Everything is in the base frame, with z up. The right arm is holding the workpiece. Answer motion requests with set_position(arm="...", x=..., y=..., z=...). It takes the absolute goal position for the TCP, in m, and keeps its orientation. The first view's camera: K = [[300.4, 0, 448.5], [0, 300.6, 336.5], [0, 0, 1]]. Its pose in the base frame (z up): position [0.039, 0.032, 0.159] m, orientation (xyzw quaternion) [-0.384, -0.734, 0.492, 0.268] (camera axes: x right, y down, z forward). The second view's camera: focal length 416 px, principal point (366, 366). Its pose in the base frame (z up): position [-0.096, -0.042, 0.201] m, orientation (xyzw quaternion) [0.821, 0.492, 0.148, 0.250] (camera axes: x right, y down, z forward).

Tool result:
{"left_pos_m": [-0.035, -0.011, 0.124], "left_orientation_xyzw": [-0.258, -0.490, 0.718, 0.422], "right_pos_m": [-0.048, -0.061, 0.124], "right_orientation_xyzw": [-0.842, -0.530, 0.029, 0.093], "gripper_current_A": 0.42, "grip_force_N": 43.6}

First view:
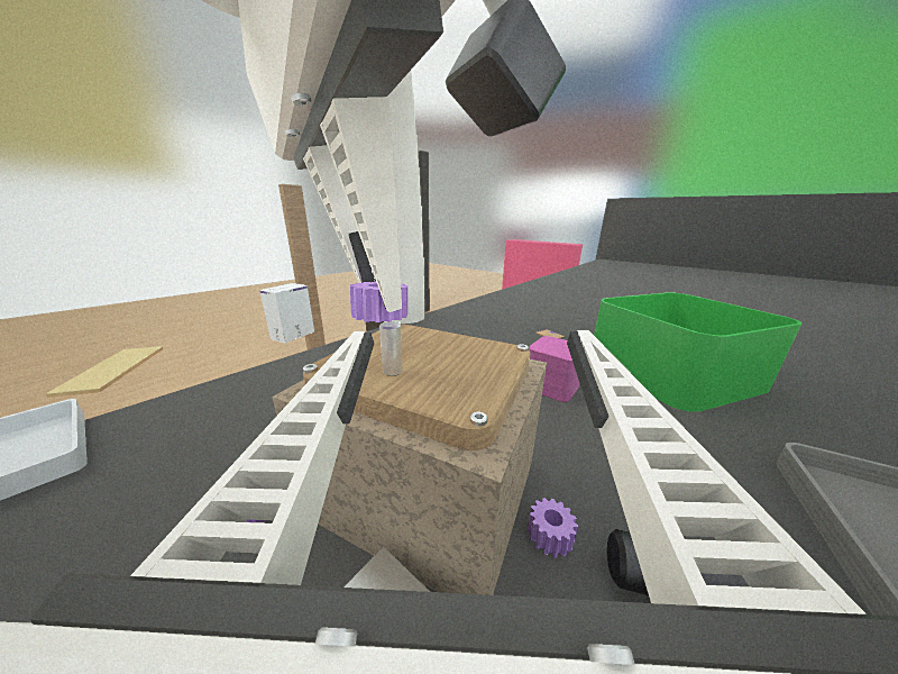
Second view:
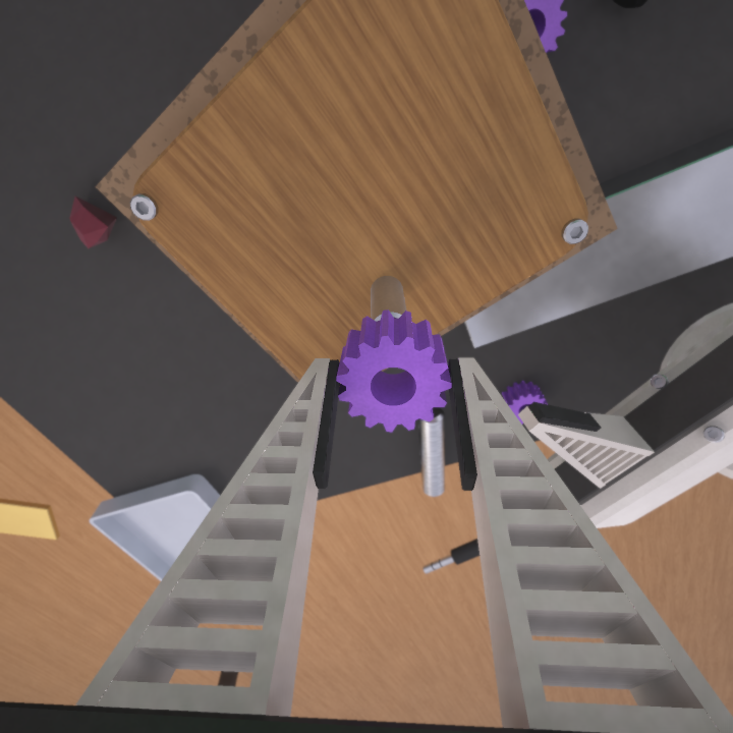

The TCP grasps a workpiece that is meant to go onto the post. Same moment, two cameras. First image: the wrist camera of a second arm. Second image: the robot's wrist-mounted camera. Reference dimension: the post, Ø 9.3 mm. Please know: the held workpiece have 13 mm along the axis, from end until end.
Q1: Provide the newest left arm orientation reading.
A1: [-0.258, -0.490, 0.718, 0.422]
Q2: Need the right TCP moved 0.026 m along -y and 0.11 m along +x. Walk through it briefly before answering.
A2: Now at [-0.048, -0.061, 0.124]
Move by [0.110, -0.026, 0.000]
x: -0.048 + 0.110 = 0.062
y: -0.061 - 0.026 = -0.087
z: 0.124 + 0.000 = 0.124
So: set_position(arm="right", x=0.062, y=-0.087, z=0.124)
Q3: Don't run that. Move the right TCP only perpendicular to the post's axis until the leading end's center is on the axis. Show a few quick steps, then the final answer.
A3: Now at [-0.048, -0.061, 0.124]
Move by [-0.004, 0.001, 0.000]
x: -0.048 - 0.004 = -0.052
y: -0.061 + 0.001 = -0.060
z: 0.124 + 0.000 = 0.124
So: set_position(arm="right", x=-0.052, y=-0.060, z=0.124)
